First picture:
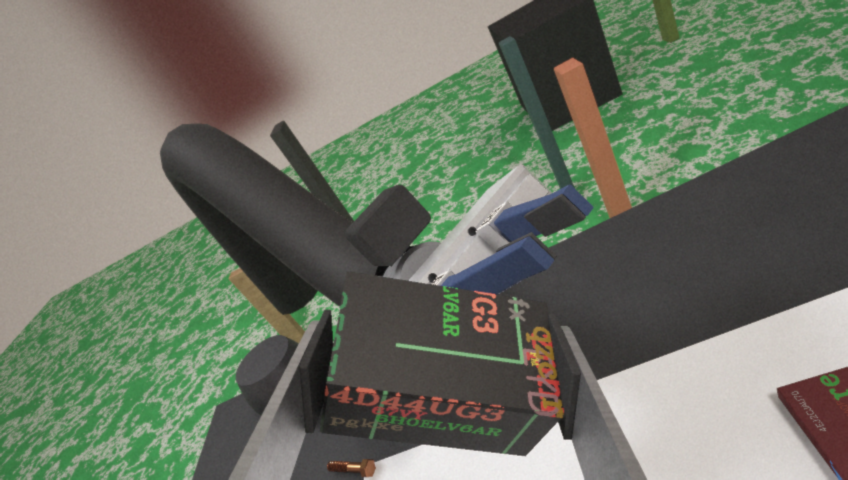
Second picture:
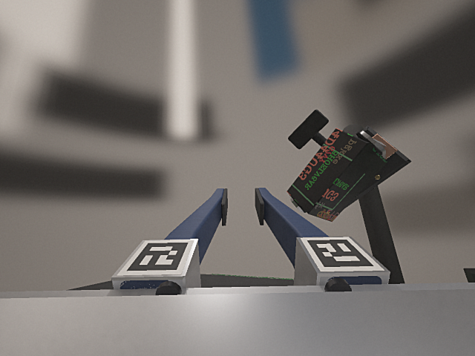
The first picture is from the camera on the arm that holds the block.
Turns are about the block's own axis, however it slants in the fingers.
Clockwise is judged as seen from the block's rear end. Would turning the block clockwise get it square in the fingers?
No
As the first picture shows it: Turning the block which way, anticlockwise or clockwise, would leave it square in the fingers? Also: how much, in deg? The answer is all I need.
Anticlockwise, 12°
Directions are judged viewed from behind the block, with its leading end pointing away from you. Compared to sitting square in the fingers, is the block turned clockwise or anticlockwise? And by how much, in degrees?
Clockwise, 12°
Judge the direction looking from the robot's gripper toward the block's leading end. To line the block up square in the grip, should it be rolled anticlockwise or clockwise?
Anticlockwise
